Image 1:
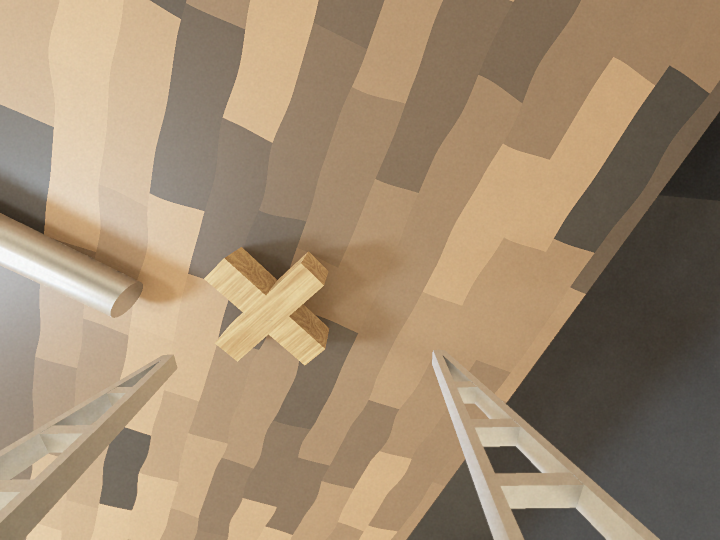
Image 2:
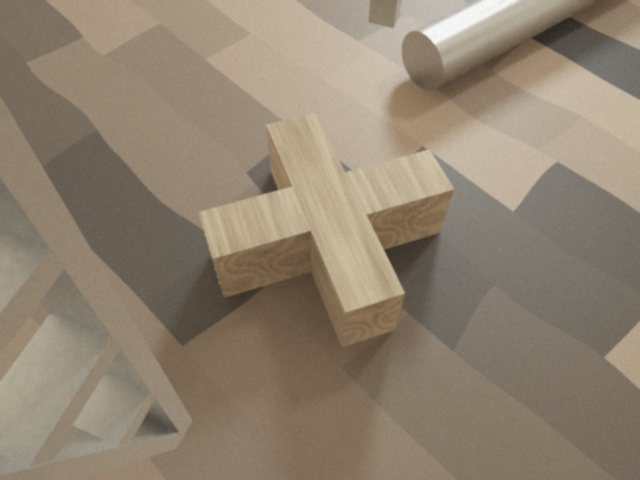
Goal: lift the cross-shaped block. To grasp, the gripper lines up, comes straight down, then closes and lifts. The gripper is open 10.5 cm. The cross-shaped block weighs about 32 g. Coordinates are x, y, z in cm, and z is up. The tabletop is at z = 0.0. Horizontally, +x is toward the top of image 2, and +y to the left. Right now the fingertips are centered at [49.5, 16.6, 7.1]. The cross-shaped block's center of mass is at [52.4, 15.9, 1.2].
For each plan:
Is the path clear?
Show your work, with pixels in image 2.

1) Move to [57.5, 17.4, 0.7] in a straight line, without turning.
Path of the gripper's tip: [301, 173] to [287, 121]
Height above the table: 7.1 cm to 0.7 cm
After 7.7 cm, a finger hits the cross-shaped block at [227, 255].
Answer: No
